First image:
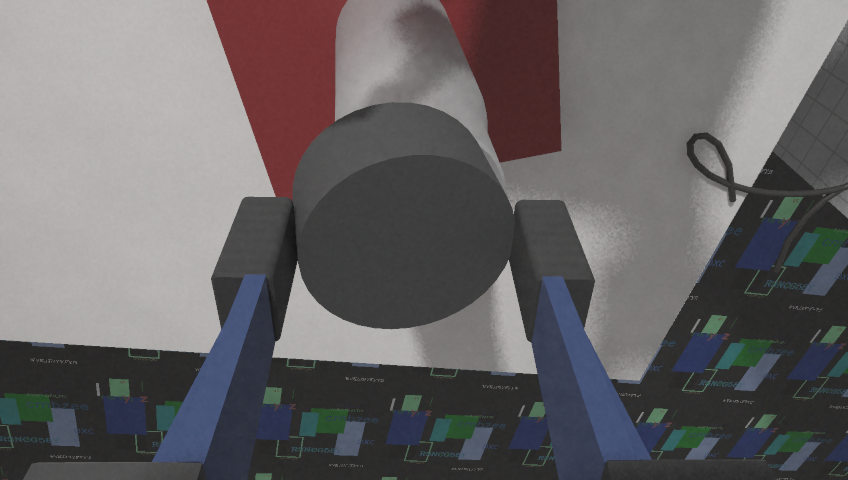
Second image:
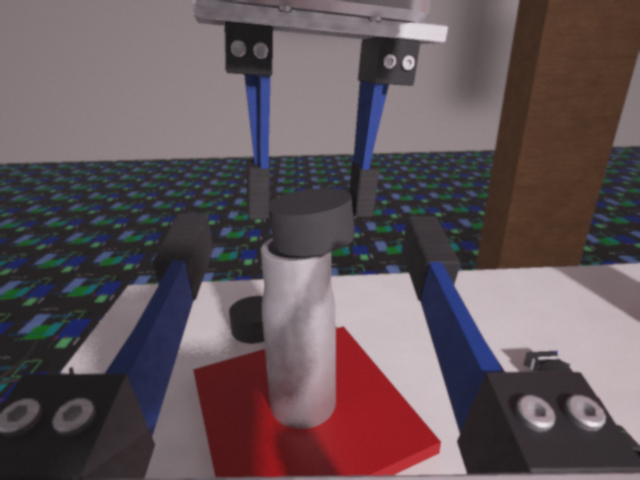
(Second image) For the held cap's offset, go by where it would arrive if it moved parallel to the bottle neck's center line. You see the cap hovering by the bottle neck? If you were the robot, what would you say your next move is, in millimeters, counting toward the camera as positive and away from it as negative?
-5 mm

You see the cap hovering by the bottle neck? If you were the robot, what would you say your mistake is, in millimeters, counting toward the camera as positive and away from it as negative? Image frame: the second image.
+5 mm

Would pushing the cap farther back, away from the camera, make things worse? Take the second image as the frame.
No

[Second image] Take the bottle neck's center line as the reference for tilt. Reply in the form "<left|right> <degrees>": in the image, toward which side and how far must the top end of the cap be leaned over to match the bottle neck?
right 6

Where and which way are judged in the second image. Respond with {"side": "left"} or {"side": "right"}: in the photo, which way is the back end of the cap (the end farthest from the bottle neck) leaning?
{"side": "left"}

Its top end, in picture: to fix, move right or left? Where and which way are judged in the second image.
right

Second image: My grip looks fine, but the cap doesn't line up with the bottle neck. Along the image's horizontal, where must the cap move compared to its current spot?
To the left of it.

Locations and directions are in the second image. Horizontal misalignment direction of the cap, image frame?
right

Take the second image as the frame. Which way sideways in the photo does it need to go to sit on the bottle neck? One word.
left
